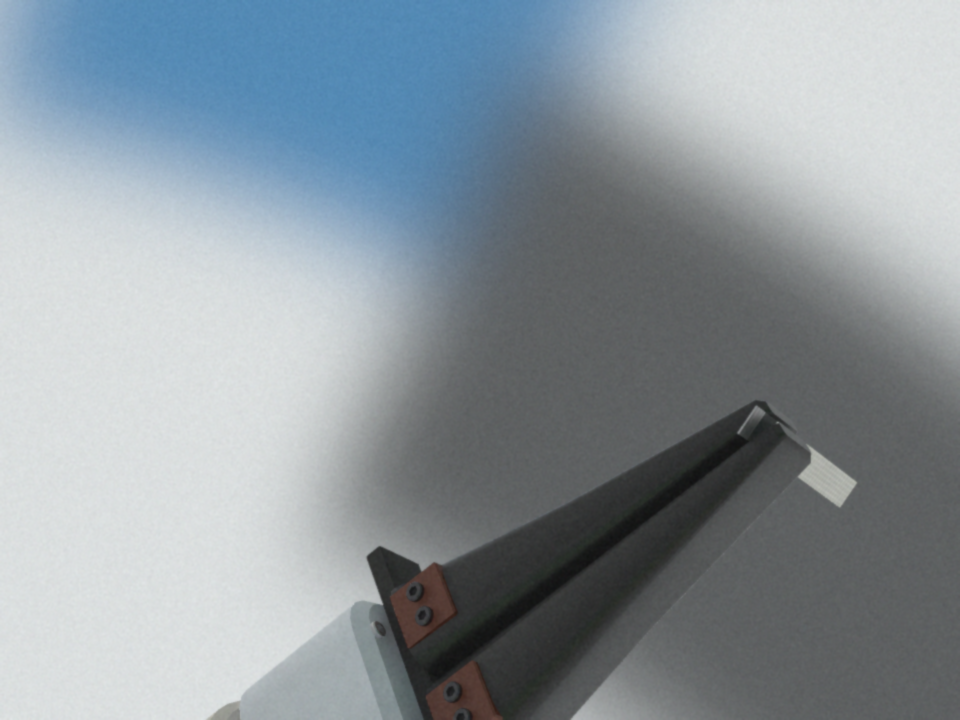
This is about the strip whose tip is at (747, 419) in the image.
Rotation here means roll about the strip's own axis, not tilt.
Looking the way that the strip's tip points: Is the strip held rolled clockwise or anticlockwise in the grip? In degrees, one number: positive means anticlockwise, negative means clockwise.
-22.0
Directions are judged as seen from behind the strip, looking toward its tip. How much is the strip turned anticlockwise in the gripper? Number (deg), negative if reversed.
-22.0
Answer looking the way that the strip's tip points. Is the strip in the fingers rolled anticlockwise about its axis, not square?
No
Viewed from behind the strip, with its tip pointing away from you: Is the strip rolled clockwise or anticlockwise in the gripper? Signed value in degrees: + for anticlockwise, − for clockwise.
-22.0
